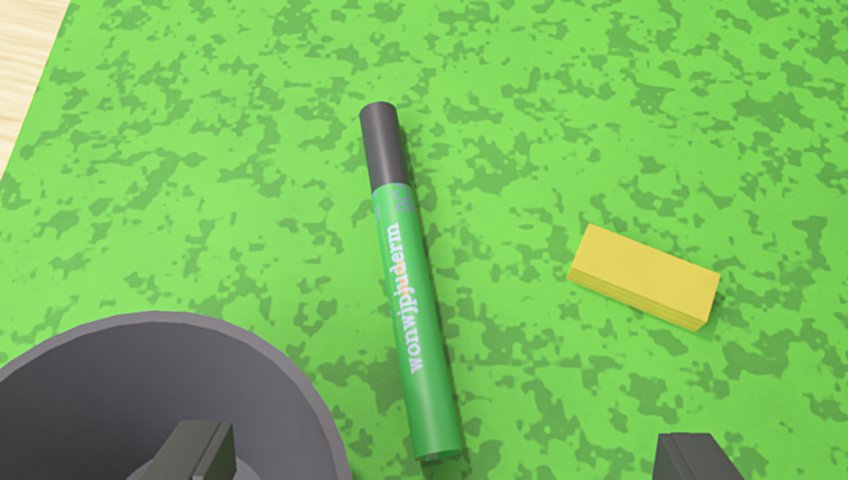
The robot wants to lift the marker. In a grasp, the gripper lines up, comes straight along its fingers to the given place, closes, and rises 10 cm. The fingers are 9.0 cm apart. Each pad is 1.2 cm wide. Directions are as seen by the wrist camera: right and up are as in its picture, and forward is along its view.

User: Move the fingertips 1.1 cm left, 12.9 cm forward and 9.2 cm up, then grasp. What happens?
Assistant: It's held firmly, and lifts cleanly.
